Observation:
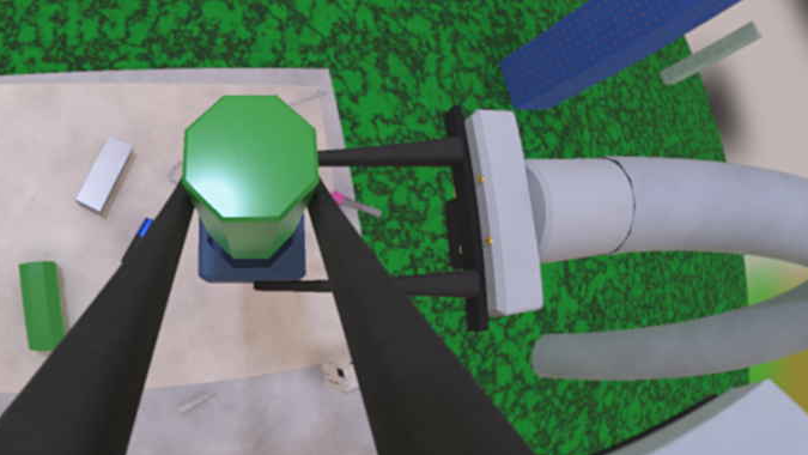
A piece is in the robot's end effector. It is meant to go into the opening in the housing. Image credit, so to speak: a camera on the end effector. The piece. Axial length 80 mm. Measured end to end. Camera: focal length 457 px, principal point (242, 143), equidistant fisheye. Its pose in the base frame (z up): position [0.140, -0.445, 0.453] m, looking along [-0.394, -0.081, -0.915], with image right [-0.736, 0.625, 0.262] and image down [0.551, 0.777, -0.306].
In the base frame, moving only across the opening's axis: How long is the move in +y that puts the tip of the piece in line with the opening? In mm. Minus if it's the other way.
-0.6

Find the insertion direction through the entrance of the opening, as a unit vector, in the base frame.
[-0.19, 0.21, -0.96]

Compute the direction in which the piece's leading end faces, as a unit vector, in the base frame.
[-0.18, 0.21, -0.96]

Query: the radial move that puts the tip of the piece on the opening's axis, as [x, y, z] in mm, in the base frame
[-0.4, -0.6, 0.0]

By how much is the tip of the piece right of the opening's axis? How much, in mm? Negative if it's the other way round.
0.1

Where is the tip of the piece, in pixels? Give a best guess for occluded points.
(250, 217)

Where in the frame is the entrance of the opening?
(250, 225)

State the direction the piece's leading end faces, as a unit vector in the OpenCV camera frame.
[0.02, 0.36, 0.93]

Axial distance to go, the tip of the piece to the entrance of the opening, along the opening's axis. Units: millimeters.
Unclear when looking along the axis: probably 17 to 39 mm. A look from the side would help.

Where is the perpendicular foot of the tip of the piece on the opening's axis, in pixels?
(250, 216)

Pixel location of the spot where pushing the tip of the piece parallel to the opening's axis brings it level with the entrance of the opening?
(250, 226)

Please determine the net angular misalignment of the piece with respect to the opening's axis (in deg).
0 degrees

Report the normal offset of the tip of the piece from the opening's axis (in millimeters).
0.7 mm
